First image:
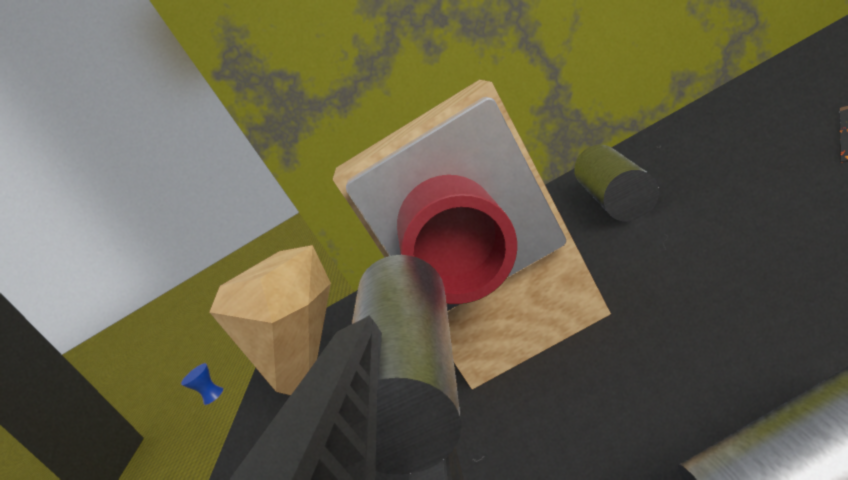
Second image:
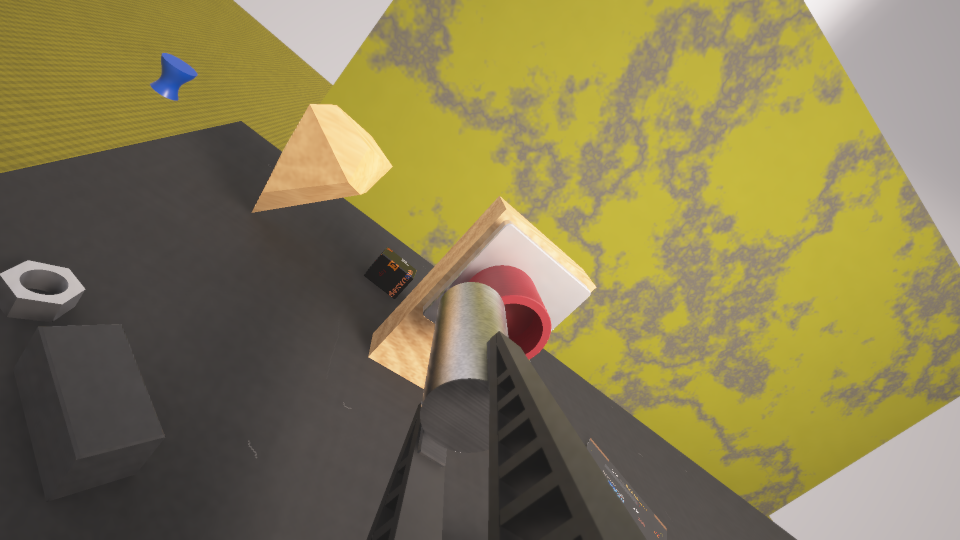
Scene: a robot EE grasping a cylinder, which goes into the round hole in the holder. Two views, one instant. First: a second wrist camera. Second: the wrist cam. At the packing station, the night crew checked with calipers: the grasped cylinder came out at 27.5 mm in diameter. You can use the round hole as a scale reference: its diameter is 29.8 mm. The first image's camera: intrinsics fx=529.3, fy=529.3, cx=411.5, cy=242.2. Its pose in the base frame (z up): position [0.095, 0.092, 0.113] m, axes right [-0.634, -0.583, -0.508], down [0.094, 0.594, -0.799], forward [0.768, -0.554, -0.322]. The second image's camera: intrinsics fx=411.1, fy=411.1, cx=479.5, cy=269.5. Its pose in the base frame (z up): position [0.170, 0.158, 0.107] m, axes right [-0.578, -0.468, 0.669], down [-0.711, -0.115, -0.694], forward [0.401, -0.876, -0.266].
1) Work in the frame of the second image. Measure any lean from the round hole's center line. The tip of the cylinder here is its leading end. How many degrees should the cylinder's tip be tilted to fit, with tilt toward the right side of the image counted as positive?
-5°
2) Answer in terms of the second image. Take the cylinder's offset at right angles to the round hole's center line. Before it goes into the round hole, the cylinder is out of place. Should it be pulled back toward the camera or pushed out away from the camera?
Pushed out
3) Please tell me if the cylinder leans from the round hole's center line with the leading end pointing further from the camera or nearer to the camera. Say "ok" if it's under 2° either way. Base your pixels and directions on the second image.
Further
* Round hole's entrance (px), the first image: [459, 251]
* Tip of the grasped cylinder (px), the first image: [401, 293]
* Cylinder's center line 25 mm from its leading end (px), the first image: [400, 339]
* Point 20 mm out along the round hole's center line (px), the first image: [471, 275]
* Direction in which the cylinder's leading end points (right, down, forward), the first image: [-0.01, -0.41, 0.91]
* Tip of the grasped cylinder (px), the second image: [471, 312]
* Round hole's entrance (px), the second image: [509, 332]
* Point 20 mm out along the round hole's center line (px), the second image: [518, 362]
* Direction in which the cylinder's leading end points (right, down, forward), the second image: [-0.01, -0.41, 0.91]
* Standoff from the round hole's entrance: 4.5 mm
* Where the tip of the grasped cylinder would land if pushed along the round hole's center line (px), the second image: [470, 306]
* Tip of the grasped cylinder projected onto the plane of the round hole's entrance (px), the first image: [400, 288]
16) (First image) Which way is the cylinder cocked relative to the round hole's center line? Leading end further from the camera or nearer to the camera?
Nearer
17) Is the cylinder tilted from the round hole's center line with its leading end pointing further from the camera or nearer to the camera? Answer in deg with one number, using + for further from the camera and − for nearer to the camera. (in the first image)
-4
